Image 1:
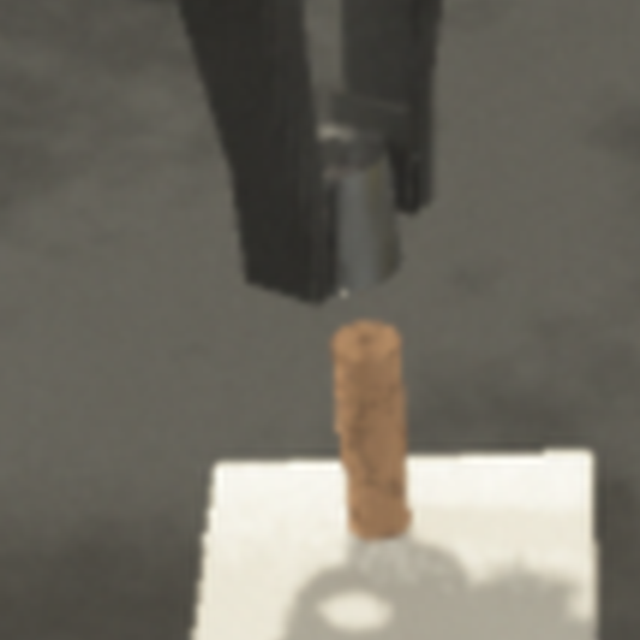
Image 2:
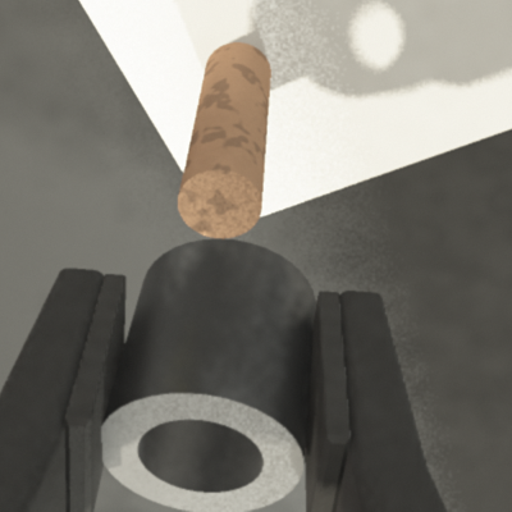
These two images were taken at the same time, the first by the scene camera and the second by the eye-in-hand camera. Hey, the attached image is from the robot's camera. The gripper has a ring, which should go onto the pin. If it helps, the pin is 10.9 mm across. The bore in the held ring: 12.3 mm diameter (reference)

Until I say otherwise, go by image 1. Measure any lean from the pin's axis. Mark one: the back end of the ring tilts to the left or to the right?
left
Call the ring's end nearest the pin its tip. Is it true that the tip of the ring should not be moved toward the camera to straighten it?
Yes
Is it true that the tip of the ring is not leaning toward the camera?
No
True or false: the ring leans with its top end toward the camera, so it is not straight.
False
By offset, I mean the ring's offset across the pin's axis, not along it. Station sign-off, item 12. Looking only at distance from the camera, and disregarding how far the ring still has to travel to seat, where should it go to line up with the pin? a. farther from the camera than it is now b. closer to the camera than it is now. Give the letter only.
a
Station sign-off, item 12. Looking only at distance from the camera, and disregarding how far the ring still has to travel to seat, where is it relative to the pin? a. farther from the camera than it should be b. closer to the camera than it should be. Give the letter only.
b
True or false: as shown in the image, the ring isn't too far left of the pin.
False
